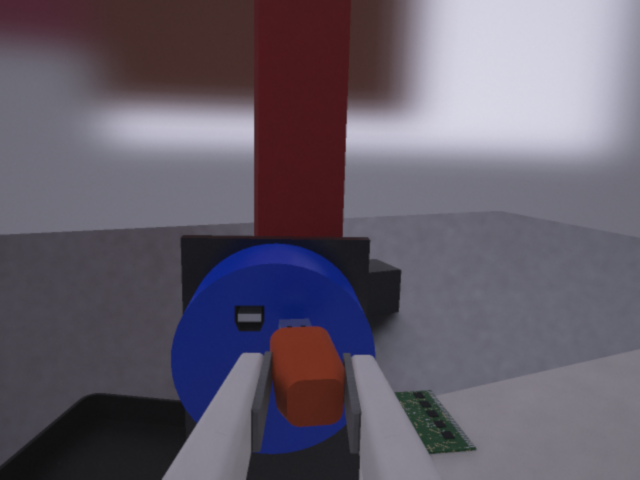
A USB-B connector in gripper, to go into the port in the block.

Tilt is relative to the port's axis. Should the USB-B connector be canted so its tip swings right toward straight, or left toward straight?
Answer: Right
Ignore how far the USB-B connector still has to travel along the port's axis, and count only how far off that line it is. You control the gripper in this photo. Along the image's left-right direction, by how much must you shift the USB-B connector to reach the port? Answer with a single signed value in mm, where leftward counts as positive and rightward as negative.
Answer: +12.2 mm
